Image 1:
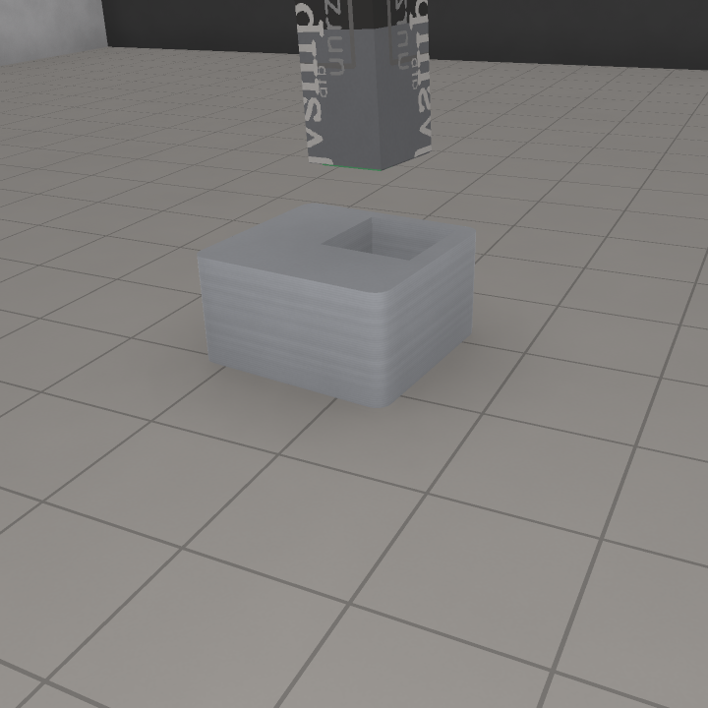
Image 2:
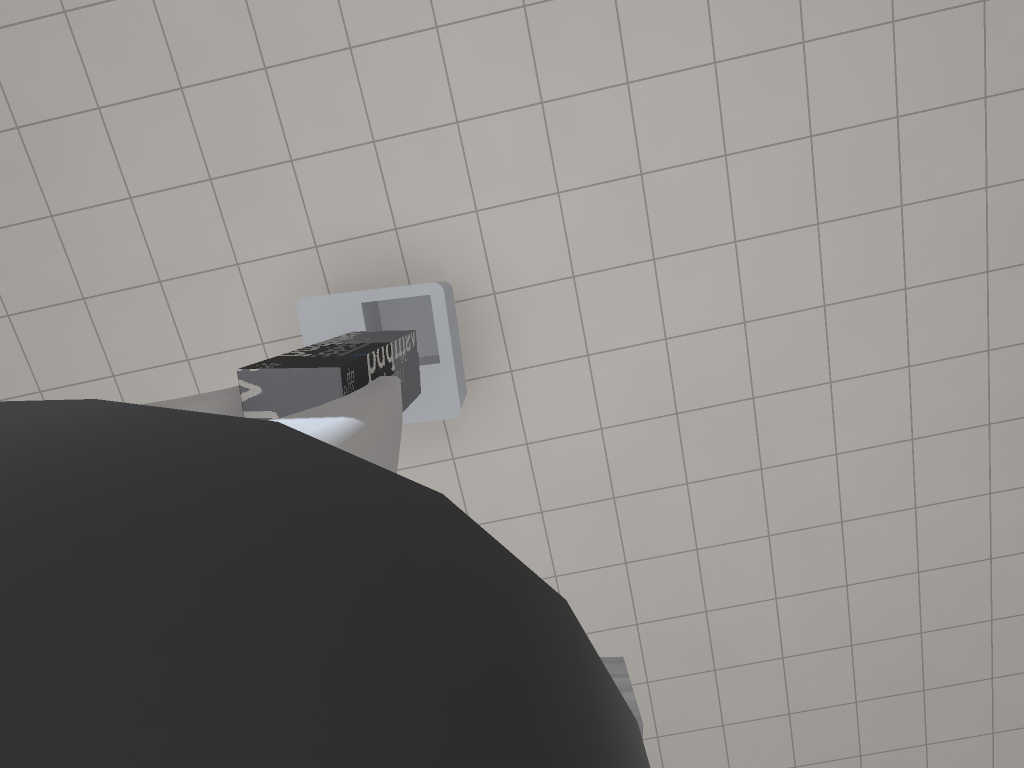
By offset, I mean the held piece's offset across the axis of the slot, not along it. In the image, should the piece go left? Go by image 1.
No
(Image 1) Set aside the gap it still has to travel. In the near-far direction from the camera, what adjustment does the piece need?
Move it farther from the camera.
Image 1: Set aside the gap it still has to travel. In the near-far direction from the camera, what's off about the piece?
It's too near the camera.
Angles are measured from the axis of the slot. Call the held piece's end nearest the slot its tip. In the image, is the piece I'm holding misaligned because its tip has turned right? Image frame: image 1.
Yes
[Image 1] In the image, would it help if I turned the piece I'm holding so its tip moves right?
No
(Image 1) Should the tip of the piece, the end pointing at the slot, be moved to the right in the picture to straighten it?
No
